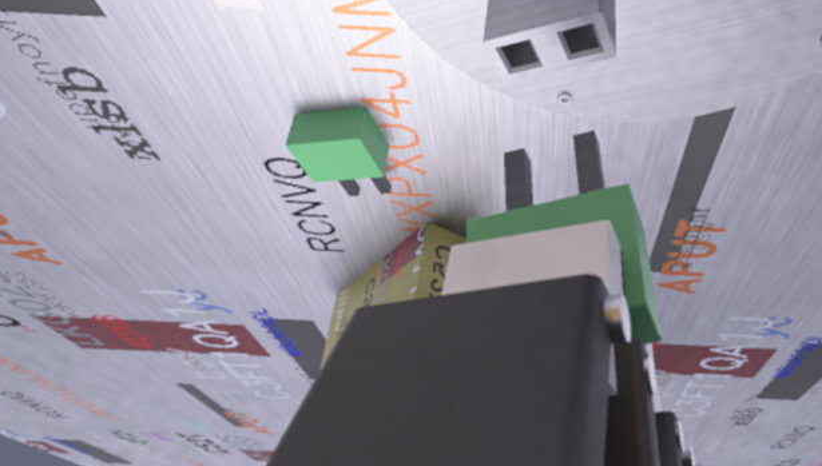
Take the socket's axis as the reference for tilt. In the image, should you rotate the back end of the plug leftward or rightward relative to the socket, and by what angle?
Leftward, 6°
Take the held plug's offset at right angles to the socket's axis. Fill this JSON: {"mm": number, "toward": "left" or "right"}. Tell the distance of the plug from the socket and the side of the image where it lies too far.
{"mm": 1, "toward": "right"}
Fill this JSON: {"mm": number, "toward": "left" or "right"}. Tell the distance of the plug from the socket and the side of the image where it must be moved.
{"mm": 1, "toward": "left"}
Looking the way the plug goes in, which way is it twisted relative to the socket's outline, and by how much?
Clockwise, 3°
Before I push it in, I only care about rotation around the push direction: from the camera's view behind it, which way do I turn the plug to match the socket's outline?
Counterclockwise
